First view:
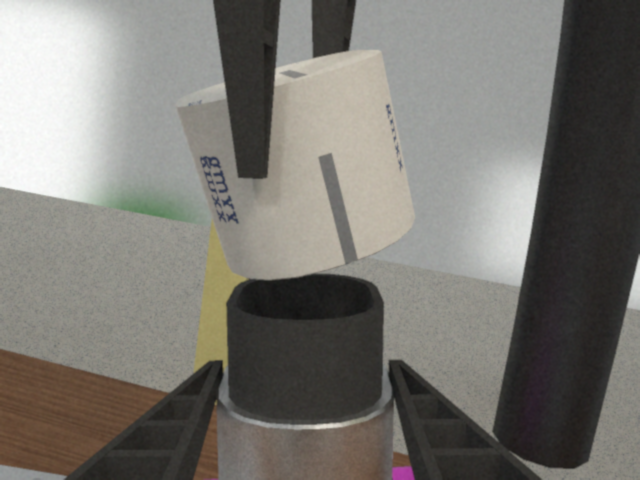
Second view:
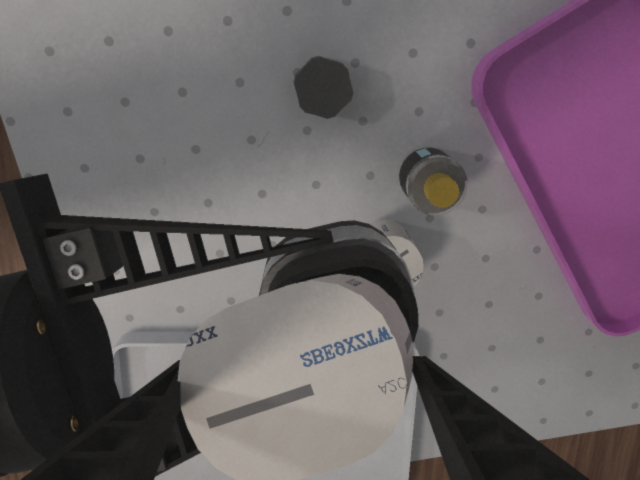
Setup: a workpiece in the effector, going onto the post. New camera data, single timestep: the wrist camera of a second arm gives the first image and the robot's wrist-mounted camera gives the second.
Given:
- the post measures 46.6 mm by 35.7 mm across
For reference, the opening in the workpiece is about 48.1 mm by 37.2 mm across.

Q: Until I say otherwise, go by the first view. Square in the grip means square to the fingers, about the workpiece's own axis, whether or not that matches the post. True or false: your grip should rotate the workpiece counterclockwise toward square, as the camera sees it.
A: False
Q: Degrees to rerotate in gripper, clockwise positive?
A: +20°
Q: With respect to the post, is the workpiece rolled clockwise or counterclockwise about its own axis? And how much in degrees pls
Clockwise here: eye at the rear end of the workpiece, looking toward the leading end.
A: Counterclockwise, 8 degrees
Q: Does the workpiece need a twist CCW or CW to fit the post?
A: It needs an 8° twist CW.
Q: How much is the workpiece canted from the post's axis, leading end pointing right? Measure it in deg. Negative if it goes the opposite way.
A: 14
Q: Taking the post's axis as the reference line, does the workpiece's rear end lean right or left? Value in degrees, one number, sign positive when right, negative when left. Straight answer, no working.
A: -14
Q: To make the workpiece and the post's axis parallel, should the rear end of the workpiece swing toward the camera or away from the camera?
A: Away
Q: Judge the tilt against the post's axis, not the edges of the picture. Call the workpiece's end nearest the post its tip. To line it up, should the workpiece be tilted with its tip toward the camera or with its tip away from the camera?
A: Tilt it 11° with its tip toward the camera.
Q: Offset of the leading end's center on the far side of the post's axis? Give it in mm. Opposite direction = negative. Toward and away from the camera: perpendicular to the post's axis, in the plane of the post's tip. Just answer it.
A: -7.7
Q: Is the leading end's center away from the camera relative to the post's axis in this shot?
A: No
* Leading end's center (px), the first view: x=314, y=227
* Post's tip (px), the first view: x=305, y=294
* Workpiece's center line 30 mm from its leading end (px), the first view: x=278, y=92
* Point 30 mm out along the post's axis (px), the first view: x=305, y=167
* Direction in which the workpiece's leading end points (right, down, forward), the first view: [0.24, 0.91, 0.34]
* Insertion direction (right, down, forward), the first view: [0.00, 0.99, 0.16]
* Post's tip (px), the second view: x=340, y=322
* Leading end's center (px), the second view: x=319, y=356
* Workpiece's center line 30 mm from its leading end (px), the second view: x=291, y=380
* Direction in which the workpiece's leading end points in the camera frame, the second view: [0.21, 0.01, 0.98]
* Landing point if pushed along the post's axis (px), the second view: x=317, y=334
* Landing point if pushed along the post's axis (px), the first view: x=314, y=303
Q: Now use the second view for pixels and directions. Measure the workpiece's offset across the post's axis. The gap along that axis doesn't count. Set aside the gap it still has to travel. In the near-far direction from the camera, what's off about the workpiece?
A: It's too far from the camera.
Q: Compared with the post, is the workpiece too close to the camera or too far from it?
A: Too far
